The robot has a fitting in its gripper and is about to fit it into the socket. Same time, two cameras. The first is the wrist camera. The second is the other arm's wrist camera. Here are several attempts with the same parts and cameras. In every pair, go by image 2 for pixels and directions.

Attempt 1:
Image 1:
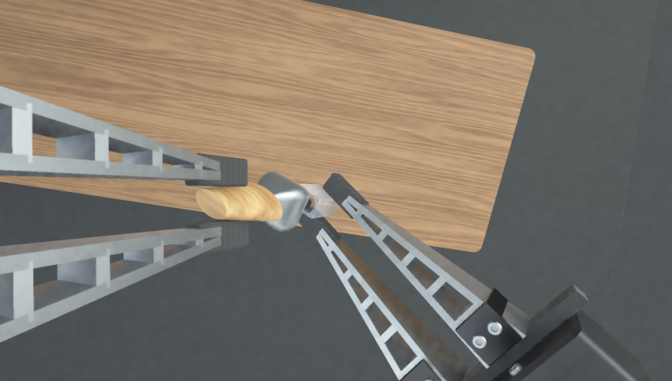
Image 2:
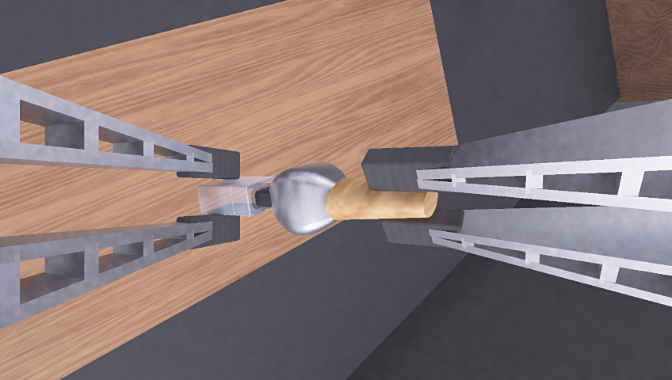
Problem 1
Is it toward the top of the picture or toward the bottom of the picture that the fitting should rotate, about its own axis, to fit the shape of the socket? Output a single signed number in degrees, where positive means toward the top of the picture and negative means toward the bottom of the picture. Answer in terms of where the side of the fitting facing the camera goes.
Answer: 0.0
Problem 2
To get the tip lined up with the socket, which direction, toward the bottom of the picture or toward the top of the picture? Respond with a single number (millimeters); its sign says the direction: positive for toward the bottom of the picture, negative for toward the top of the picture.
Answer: 0.2
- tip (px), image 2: (266, 195)
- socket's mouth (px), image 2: (264, 195)
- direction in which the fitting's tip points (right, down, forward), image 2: [-0.88, -0.02, 0.48]

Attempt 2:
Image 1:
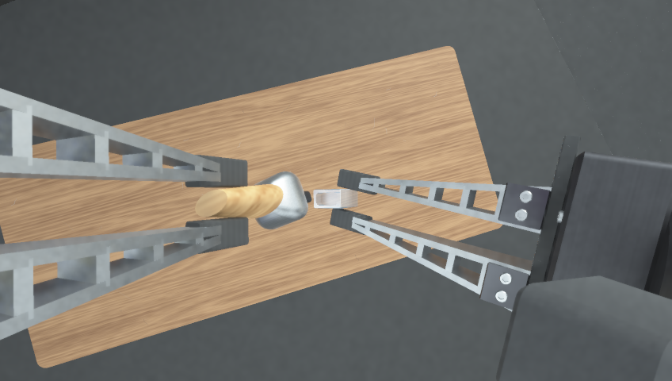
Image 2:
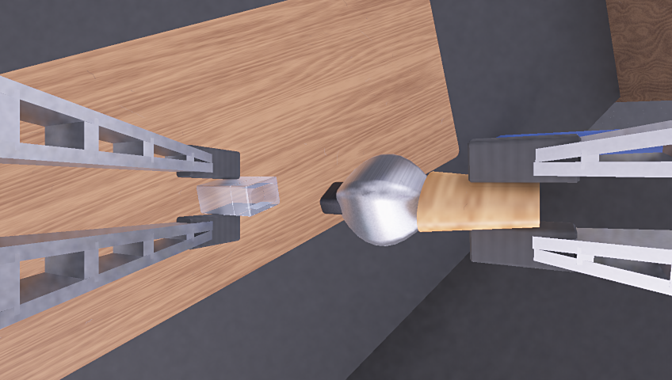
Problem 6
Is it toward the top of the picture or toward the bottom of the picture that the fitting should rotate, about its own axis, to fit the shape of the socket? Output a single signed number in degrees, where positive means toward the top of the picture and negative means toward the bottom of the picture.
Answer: 19.2
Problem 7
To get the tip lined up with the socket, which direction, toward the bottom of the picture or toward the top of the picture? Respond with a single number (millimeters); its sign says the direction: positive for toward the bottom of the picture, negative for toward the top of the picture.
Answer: 0.0
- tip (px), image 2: (329, 197)
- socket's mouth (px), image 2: (264, 195)
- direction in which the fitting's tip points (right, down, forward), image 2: [-0.88, -0.01, 0.48]

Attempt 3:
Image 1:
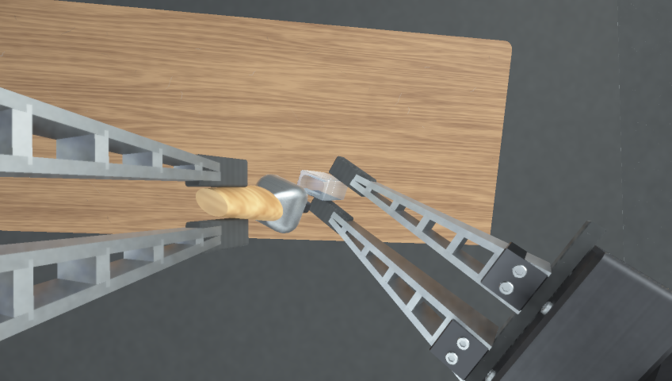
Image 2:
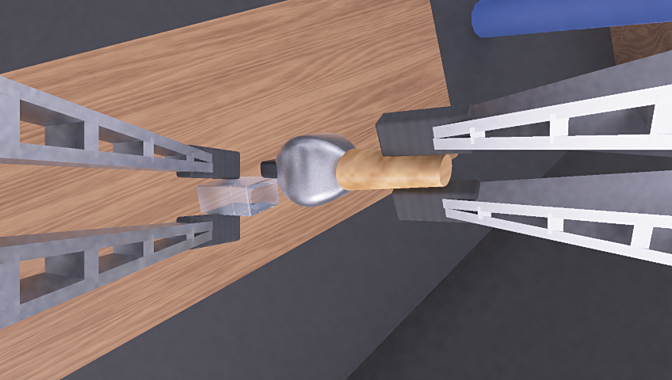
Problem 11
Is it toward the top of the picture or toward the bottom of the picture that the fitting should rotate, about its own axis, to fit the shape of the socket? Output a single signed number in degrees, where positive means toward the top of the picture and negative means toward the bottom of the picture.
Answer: -2.1
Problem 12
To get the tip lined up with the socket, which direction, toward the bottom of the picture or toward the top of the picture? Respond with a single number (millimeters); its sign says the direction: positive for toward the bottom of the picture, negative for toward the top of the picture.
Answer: 9.7
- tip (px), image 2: (271, 167)
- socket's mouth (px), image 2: (264, 195)
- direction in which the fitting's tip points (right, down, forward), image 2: [-0.88, -0.04, 0.47]

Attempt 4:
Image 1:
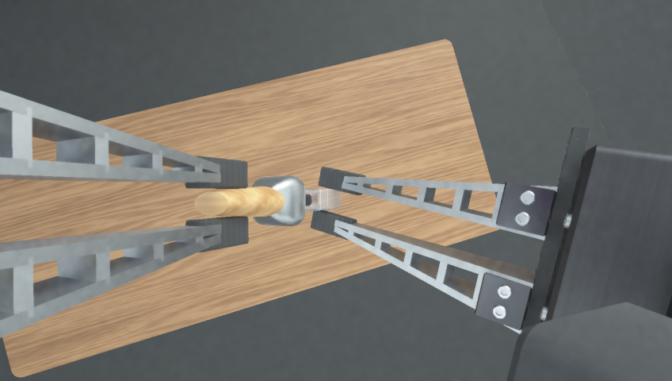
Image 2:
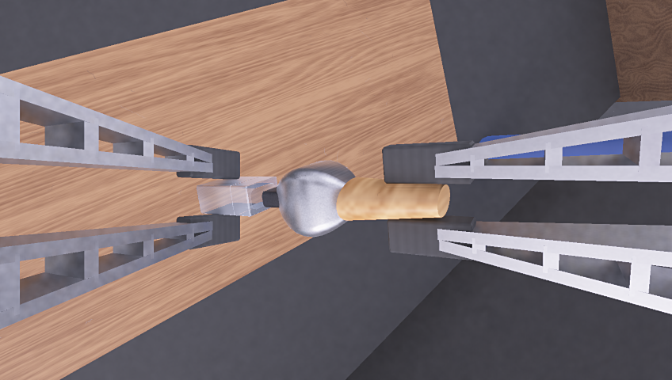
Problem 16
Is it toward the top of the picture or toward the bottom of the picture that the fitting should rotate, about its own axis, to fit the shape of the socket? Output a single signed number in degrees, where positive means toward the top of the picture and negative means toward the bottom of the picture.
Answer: 0.0
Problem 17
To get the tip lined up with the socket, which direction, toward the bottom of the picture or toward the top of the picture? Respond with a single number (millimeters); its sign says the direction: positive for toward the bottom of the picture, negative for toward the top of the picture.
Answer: 0.0
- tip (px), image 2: (273, 195)
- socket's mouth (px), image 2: (264, 195)
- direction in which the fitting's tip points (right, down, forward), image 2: [-0.88, -0.01, 0.48]
